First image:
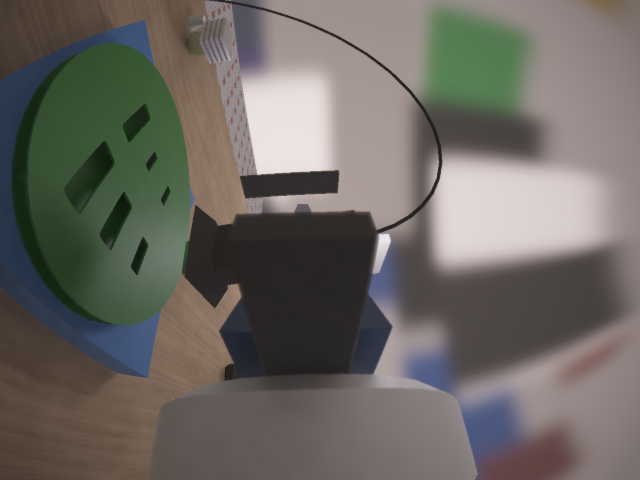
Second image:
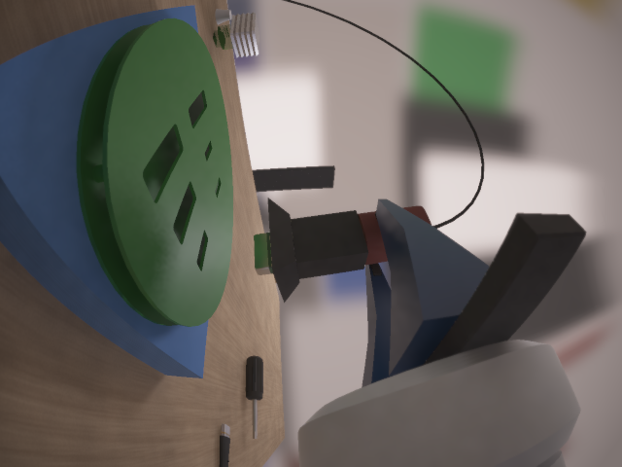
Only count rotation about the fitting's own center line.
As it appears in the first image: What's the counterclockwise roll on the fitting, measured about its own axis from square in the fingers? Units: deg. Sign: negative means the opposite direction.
17
